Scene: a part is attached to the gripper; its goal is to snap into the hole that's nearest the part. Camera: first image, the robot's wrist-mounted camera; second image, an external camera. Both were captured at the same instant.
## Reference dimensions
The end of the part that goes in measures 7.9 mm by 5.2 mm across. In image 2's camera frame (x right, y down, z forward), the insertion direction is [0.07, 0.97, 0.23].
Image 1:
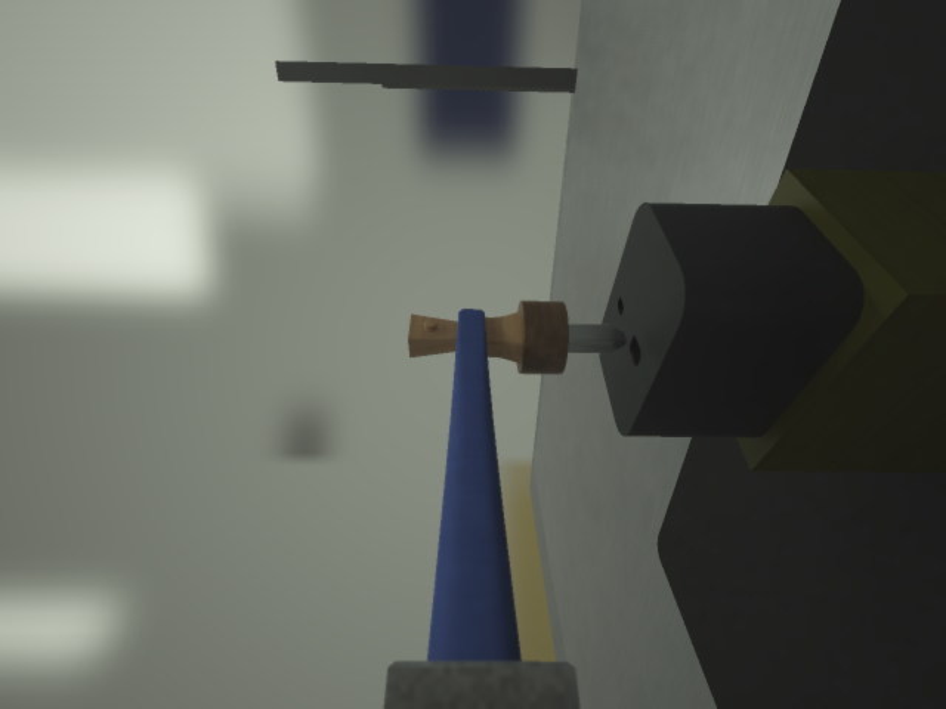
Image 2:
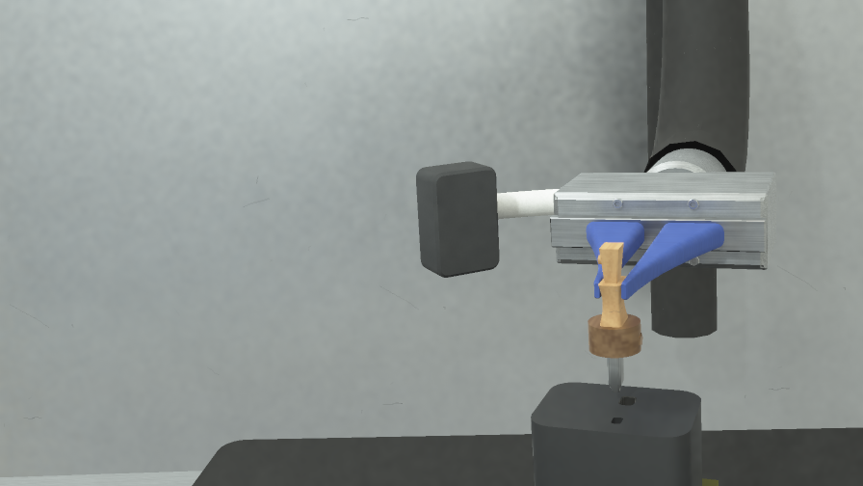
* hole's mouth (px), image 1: (635, 351)
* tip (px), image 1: (624, 339)
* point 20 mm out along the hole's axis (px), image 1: (563, 350)
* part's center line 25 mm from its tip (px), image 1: (532, 337)
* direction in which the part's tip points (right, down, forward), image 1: [1.00, 0.01, 0.02]
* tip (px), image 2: (616, 391)
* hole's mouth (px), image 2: (627, 400)
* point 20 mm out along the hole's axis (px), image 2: (626, 352)
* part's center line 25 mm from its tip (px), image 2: (614, 329)
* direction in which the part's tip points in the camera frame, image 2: [0.07, 0.97, 0.23]
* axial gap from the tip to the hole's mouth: 3.9 mm
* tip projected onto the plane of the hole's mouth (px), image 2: (616, 400)
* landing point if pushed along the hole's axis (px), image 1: (638, 339)
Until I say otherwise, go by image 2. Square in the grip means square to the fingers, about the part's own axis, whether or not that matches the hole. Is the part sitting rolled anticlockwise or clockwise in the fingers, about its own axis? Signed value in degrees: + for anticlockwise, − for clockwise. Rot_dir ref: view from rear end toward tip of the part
0
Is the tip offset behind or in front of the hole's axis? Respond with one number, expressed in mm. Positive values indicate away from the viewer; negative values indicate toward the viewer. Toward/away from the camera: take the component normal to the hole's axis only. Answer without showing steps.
0.2
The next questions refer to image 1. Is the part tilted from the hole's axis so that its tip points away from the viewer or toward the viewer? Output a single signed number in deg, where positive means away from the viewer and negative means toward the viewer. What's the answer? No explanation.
0
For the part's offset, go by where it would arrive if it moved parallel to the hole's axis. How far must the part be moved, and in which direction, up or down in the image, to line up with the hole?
3.3 mm down
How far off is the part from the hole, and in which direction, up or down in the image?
3.3 mm up
